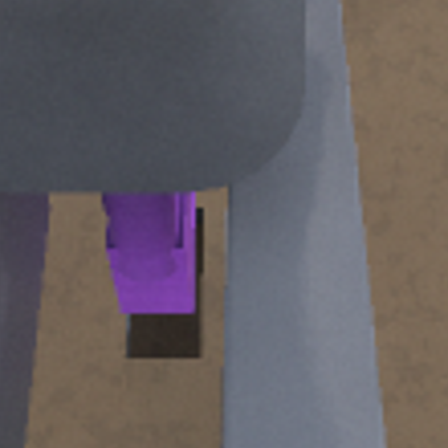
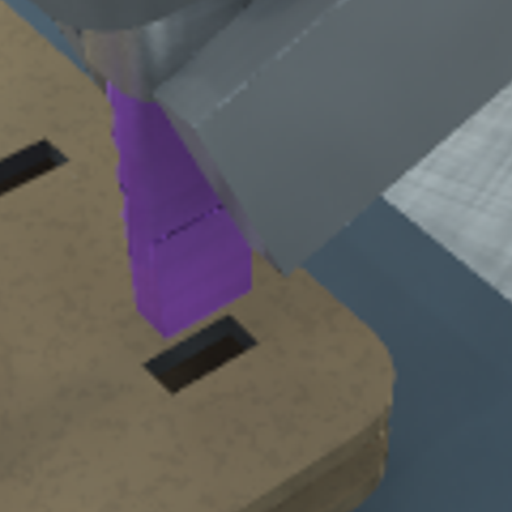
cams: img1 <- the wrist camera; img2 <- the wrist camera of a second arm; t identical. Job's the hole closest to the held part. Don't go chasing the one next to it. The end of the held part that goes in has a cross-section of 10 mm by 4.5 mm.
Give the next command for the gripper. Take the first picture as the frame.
It's lined up and straight, so slide it straight in.

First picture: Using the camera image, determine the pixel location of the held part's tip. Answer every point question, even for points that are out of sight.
[159, 240]

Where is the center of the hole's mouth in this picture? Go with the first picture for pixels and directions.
[165, 281]

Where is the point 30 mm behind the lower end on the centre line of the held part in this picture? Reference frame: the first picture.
[124, 36]

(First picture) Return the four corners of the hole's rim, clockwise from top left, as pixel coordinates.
[129, 207], [203, 207], [201, 357], [125, 357]

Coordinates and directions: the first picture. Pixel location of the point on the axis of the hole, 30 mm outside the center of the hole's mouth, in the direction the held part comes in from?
[137, 99]

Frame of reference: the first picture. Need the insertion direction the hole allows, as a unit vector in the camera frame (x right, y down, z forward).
[0.00, 0.43, 0.90]

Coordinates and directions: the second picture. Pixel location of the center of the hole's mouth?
[201, 353]

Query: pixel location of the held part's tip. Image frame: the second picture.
[194, 301]

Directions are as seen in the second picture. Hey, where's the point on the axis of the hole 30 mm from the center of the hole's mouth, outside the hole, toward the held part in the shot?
[180, 105]

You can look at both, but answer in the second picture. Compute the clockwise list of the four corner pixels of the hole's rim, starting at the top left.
[141, 364], [229, 313], [259, 343], [171, 395]

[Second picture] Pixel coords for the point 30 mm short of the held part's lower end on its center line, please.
[172, 31]

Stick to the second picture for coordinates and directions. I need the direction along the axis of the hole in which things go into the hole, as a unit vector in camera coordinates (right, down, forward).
[0.02, 0.62, 0.79]

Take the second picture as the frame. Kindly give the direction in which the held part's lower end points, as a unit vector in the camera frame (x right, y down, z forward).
[0.02, 0.61, 0.79]

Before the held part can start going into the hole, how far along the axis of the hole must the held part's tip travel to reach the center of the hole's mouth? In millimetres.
7.4 mm

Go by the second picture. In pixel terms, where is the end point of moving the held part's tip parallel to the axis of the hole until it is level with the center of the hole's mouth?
[199, 354]

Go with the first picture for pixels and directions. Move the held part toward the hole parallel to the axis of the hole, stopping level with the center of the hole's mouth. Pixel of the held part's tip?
[165, 278]

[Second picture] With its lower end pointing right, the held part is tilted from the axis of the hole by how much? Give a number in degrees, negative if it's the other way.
0

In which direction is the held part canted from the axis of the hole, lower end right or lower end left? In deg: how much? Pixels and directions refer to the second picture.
0°

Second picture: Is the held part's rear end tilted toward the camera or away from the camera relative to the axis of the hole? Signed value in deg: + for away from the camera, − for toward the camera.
0
